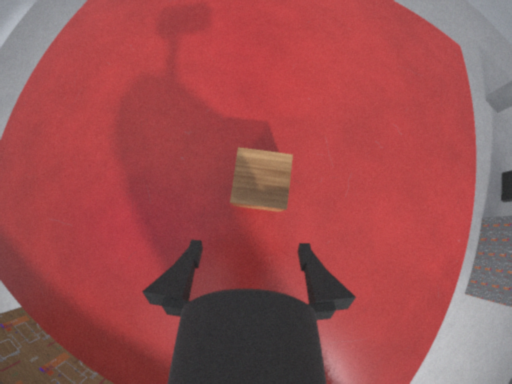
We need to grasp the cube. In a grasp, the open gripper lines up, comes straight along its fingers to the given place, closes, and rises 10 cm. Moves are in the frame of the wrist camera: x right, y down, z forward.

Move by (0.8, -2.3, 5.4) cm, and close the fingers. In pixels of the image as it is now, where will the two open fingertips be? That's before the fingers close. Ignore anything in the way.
(225, 204) and (296, 206)

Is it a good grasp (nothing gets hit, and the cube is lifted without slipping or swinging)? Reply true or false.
true

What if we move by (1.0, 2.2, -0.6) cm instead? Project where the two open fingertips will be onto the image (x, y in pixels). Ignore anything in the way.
(217, 280) and (313, 280)

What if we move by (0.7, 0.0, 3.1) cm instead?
(220, 235) and (299, 237)
